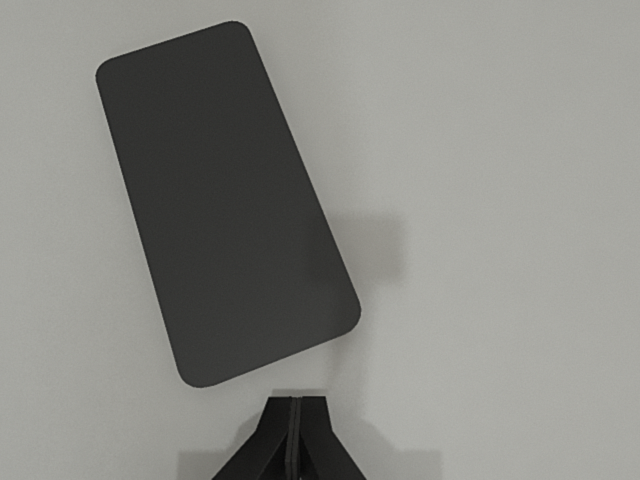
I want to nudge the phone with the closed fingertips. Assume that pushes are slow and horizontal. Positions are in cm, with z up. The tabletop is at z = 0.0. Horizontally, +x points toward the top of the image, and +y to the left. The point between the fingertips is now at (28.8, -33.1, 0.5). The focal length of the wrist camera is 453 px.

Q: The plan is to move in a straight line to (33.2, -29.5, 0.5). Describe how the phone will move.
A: It slides, and turns clockwise by about 15° (seen from above).

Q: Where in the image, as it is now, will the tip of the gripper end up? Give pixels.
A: (206, 298)

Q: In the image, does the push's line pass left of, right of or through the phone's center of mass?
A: Left of it
